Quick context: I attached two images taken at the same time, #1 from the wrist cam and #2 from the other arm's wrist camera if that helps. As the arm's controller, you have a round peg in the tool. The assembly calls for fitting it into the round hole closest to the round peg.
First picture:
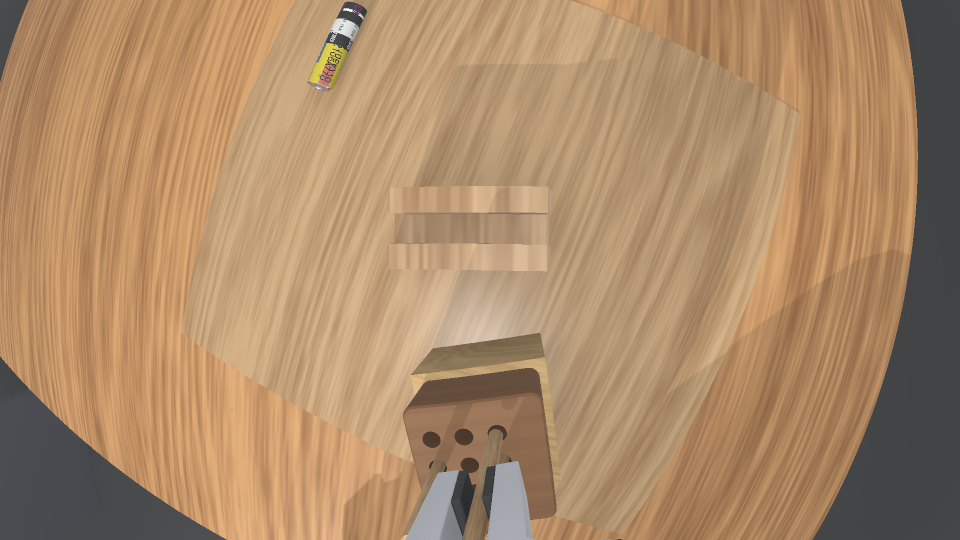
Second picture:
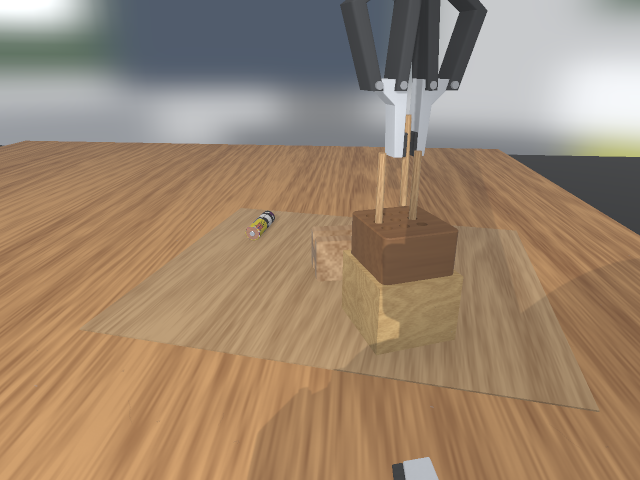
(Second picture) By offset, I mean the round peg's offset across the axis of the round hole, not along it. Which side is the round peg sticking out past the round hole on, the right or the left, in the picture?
left
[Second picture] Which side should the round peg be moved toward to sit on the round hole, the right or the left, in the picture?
right
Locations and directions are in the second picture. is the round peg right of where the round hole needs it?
no
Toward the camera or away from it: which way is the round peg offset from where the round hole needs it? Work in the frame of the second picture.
Away
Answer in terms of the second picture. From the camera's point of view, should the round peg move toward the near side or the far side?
Toward the near side.
